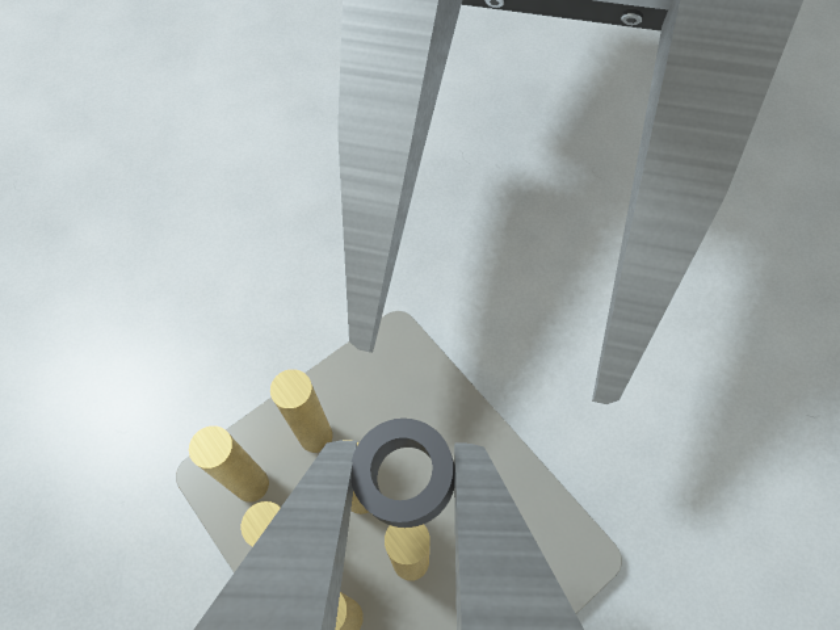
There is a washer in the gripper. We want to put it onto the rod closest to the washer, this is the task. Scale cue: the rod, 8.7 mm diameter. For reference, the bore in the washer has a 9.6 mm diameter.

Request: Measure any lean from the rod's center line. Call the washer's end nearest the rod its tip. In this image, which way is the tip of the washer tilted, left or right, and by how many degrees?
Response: Right, 7 degrees
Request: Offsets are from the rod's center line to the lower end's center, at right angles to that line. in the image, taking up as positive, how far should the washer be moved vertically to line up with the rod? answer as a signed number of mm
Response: -7 mm
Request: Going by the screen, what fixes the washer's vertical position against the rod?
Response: Bring it lower
